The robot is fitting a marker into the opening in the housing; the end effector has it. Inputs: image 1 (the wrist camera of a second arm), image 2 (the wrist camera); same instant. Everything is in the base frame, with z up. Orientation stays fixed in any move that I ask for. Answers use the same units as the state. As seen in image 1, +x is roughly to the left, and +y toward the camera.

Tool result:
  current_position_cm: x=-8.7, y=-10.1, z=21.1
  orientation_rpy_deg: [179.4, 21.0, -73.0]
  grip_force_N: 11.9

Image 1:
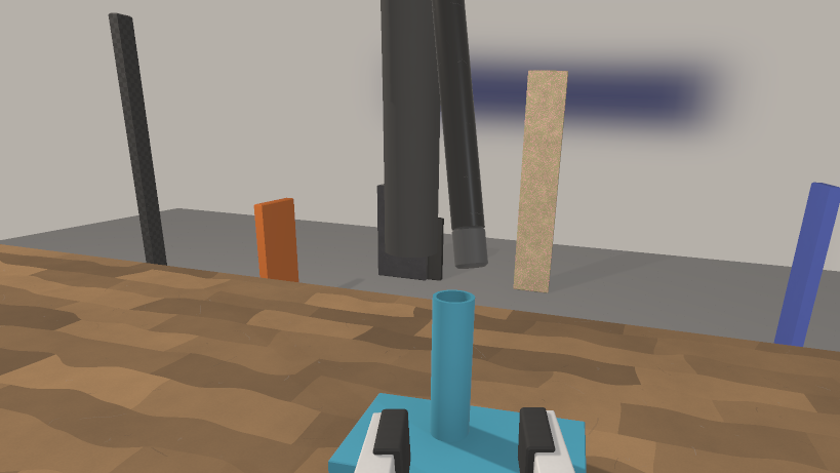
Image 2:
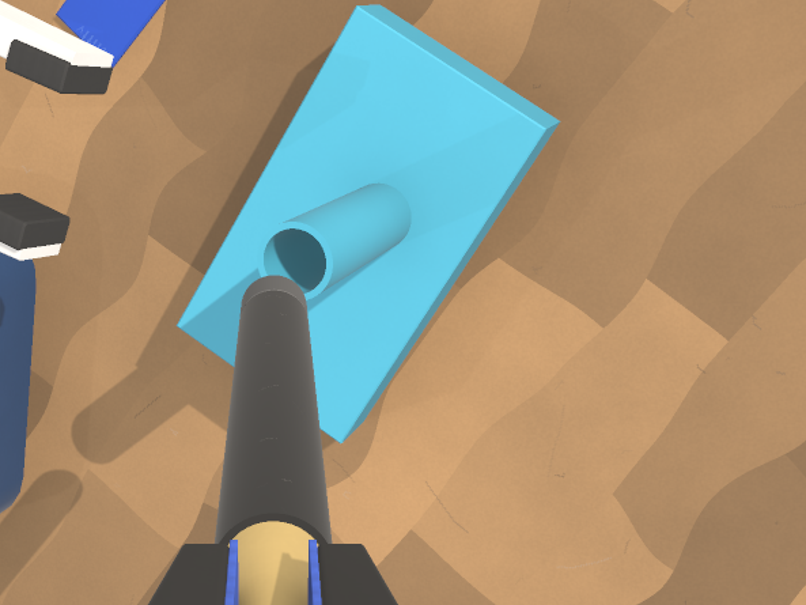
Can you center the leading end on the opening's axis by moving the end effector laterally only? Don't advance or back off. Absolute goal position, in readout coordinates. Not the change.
x=-8.1, y=-9.9, z=21.1
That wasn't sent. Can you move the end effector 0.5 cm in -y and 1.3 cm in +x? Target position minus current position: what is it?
x=1.3, y=-0.5, z=0.0
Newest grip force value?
11.9 N
